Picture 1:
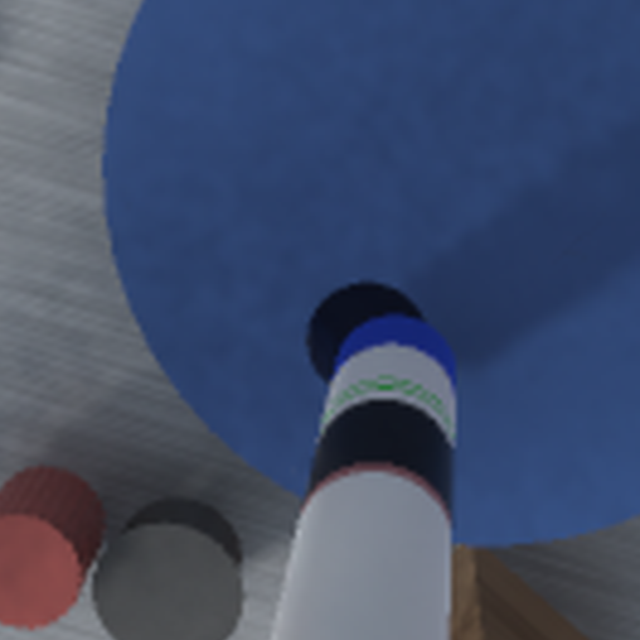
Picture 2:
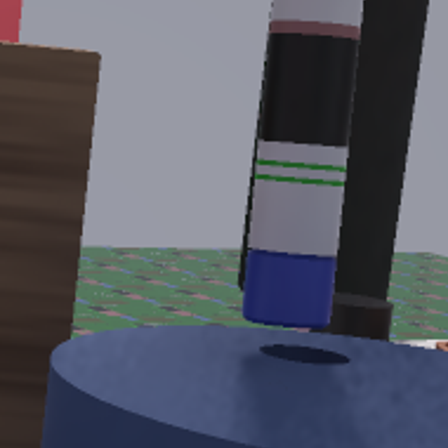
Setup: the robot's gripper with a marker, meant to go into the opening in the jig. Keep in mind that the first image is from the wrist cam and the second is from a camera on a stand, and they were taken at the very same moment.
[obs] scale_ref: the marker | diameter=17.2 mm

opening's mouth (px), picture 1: (367, 340)
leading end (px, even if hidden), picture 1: (396, 369)
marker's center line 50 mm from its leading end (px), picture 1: (377, 514)
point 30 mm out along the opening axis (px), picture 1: (363, 401)
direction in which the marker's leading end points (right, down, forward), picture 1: [0.08, -0.38, 0.92]
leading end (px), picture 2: (285, 323)
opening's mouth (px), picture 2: (304, 354)
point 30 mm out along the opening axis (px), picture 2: (324, 203)
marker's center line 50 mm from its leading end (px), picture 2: (311, 65)
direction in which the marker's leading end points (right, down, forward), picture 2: [-0.08, 0.99, 0.11]
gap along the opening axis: 6.0 mm
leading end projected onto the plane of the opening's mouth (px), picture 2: (281, 353)
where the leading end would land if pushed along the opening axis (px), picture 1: (396, 358)
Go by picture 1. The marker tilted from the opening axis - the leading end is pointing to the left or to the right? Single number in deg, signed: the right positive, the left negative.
2
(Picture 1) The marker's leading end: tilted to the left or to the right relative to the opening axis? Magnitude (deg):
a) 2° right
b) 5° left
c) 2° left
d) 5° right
a
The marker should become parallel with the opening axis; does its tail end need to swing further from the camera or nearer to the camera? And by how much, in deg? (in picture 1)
nearer, 3°
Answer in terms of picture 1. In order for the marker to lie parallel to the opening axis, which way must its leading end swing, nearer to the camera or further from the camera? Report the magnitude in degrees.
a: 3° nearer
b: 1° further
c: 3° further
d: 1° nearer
c
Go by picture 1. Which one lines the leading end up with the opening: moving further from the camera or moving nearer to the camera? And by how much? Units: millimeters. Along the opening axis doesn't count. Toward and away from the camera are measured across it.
nearer, 2.6 mm
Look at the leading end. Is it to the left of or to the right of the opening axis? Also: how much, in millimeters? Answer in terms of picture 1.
right, 4.4 mm
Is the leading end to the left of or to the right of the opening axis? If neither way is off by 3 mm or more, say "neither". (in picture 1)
right
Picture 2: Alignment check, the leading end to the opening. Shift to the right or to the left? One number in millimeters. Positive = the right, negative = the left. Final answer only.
4.6
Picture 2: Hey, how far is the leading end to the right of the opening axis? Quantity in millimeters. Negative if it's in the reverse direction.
-4.6
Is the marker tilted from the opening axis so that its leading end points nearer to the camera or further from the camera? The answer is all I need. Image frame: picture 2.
nearer
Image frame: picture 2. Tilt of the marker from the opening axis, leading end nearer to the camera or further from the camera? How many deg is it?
nearer, 4°
